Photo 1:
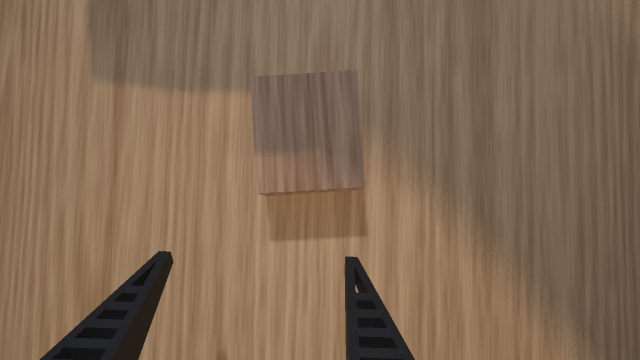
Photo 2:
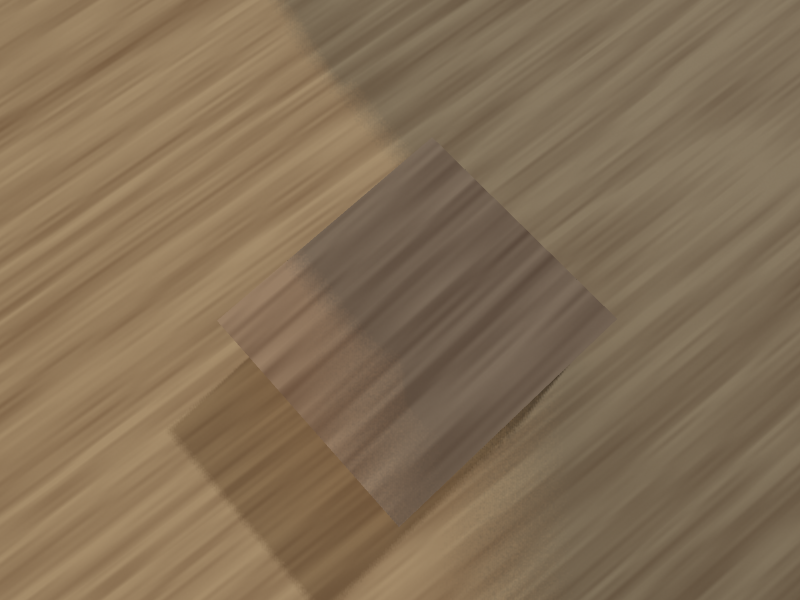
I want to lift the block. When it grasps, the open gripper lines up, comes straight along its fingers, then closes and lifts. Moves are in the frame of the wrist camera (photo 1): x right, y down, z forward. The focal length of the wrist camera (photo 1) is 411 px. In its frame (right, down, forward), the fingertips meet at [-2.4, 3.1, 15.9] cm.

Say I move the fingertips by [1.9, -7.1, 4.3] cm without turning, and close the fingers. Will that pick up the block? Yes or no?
No

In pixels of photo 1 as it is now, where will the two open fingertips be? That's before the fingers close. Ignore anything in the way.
[242, 95] and [378, 98]

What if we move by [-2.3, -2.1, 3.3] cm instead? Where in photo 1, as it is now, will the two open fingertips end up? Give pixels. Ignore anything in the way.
[148, 198] and [291, 202]

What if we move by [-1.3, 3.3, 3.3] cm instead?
[170, 313] and [313, 317]

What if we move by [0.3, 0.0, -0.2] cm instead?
[178, 257] and [354, 262]

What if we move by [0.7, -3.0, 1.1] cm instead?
[199, 180] and [361, 184]

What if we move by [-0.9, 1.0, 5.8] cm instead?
[194, 255] and [320, 259]

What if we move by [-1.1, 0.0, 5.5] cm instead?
[189, 237] and [317, 240]

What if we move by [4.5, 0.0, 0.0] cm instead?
[288, 256] and [462, 261]

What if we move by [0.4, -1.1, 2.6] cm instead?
[201, 222] and [349, 226]
